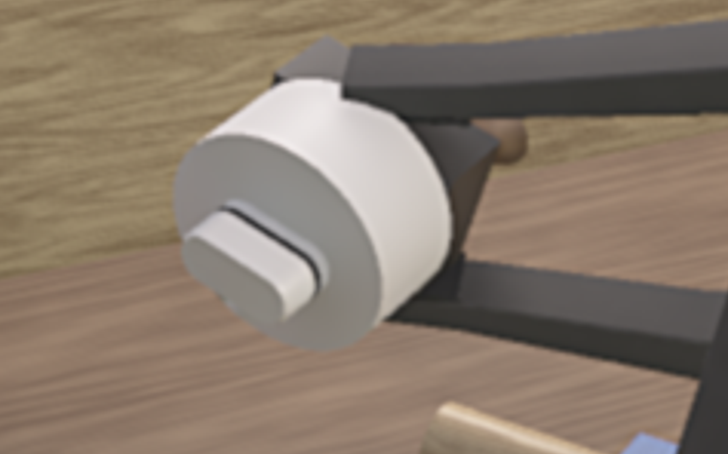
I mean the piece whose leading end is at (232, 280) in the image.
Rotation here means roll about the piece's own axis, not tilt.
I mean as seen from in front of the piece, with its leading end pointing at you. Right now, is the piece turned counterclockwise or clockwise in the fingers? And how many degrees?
15° clockwise
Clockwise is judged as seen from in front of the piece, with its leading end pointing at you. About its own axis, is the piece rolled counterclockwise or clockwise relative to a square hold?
clockwise
